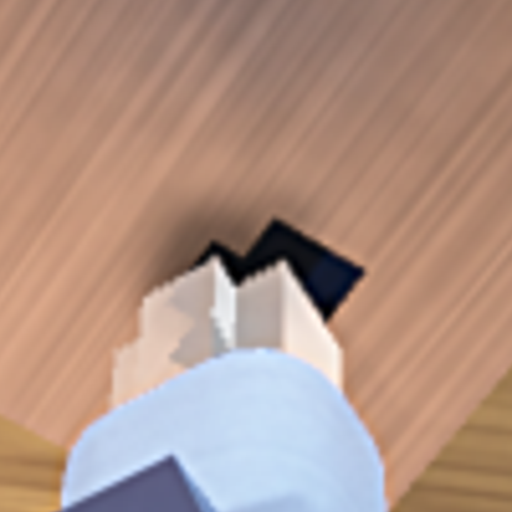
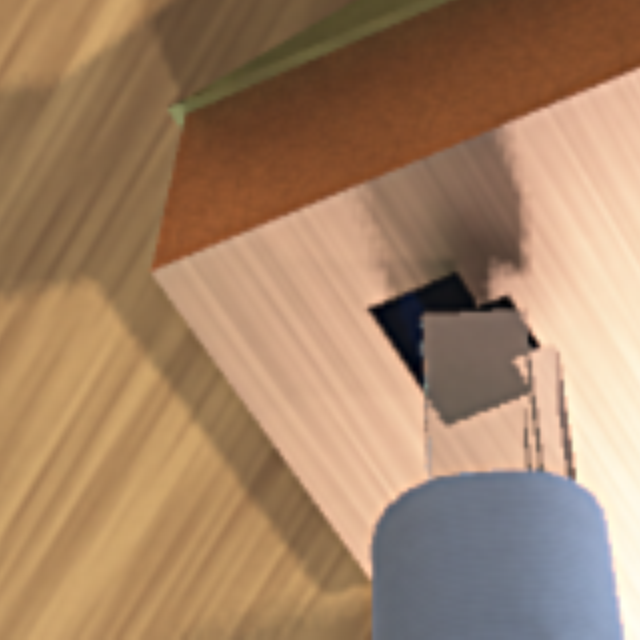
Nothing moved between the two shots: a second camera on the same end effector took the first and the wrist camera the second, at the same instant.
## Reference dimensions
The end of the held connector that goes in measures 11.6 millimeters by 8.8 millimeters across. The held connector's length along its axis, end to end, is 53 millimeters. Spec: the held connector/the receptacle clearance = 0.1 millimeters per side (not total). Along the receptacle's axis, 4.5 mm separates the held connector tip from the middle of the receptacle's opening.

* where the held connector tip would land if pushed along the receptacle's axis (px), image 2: x=473, y=329
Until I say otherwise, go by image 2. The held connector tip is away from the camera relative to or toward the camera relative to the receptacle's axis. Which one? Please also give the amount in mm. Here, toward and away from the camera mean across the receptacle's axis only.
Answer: toward, 1.9 mm
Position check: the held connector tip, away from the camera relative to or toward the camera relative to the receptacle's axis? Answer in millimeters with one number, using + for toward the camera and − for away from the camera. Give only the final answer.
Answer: 1.9
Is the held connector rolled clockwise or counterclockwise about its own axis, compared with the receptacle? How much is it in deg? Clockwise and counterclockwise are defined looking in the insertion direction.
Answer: clockwise, 26°
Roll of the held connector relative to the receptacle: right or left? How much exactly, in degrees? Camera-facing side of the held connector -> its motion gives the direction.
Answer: right, 26°
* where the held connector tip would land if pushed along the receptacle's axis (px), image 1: x=227, y=309
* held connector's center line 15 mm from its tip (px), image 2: x=489, y=567
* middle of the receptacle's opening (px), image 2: x=451, y=350
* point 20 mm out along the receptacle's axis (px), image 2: x=449, y=595
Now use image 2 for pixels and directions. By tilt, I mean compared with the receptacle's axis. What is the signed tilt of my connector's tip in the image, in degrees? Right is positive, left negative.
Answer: -3°
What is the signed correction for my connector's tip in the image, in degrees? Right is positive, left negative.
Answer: 3°
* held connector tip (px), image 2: x=474, y=377
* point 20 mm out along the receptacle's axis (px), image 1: x=271, y=501
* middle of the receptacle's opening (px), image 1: x=266, y=315
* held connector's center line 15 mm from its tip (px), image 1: x=224, y=477
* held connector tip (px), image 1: x=227, y=347
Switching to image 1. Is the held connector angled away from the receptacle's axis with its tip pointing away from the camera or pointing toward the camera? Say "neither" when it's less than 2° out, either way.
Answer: away
